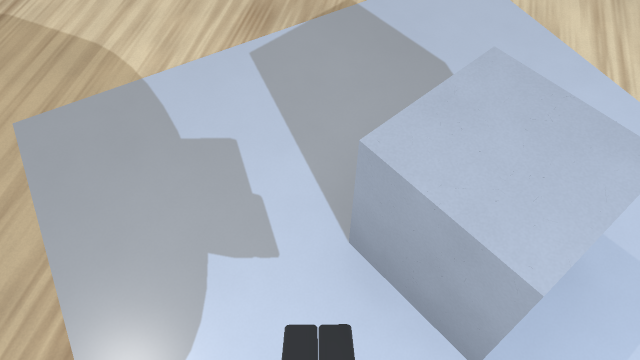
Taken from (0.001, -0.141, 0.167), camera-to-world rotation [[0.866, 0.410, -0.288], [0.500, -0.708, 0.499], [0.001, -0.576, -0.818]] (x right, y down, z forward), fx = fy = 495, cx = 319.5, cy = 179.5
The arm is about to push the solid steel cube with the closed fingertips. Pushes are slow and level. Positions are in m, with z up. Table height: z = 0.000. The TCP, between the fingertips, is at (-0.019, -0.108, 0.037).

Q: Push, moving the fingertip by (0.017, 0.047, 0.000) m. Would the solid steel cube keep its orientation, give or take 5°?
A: Yes
